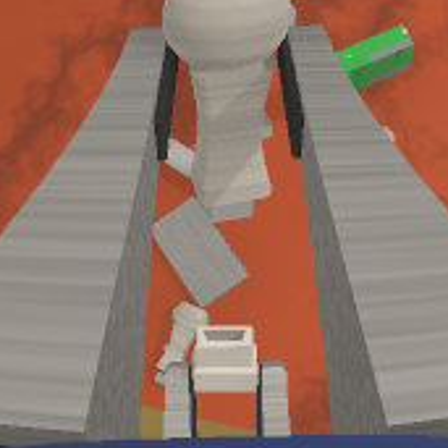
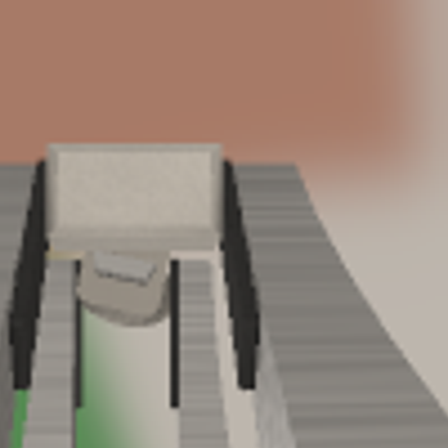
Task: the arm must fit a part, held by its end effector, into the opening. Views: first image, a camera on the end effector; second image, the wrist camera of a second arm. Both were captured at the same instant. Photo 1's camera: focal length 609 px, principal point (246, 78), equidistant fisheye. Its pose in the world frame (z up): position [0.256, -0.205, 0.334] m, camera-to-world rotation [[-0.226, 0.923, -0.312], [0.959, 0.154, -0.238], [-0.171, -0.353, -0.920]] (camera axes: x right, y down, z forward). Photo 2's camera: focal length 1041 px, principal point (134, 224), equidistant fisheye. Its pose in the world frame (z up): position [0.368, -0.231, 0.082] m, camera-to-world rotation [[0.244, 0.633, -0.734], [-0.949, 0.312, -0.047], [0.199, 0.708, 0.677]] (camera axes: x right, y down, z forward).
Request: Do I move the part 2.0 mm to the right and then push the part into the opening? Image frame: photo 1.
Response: No. That move goes the wrong way. Turn the part 12° clockwise, as seen from its back end. Shift the part 2.0 mm to the left. Then push it straight in.
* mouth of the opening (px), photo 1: (224, 335)
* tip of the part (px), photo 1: (230, 214)
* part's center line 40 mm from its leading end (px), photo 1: (227, 51)
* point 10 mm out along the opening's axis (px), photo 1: (223, 313)
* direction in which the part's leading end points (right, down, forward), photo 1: [0.00, 0.85, 0.52]
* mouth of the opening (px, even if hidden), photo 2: (134, 223)
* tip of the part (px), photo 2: (122, 265)
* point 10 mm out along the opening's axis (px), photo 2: (134, 234)
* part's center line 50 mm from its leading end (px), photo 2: (127, 292)
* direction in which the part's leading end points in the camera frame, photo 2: [-0.01, -0.16, -0.99]
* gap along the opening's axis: 45.8 mm
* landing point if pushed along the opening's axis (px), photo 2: (118, 225)
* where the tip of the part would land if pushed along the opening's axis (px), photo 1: (231, 336)
